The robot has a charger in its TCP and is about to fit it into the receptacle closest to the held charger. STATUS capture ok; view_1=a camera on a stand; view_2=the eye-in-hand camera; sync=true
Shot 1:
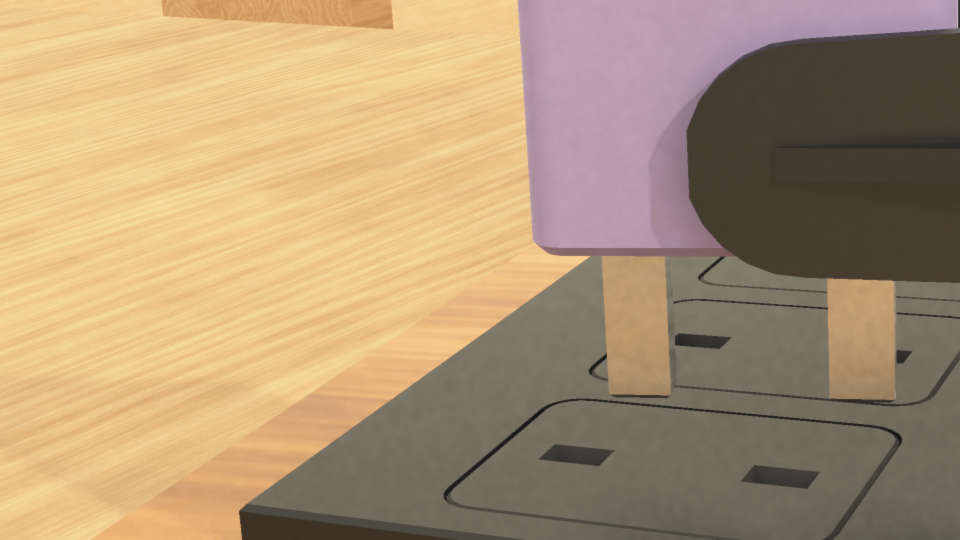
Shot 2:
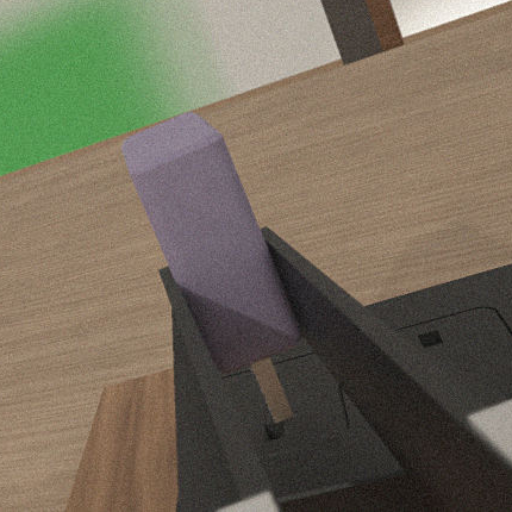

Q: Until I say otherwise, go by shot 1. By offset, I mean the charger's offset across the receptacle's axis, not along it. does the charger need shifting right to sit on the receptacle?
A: no
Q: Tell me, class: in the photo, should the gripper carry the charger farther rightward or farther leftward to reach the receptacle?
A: It should carry it farther leftward.
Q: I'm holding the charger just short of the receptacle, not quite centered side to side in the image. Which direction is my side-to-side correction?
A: Leftward.
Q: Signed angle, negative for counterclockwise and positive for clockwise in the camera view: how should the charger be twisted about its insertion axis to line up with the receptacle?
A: 11°
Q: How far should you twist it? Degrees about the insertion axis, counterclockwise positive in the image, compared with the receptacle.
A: -11
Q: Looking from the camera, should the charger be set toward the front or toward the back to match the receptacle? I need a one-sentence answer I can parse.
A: It should be set toward the back.
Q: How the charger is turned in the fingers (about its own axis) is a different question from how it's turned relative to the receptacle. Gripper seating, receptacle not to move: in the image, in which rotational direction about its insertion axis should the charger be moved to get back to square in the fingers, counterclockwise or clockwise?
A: Counterclockwise
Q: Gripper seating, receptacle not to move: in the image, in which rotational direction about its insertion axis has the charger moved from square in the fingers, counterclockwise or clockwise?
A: Clockwise
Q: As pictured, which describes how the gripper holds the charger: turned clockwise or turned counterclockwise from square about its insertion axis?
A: It's held turned clockwise from square.
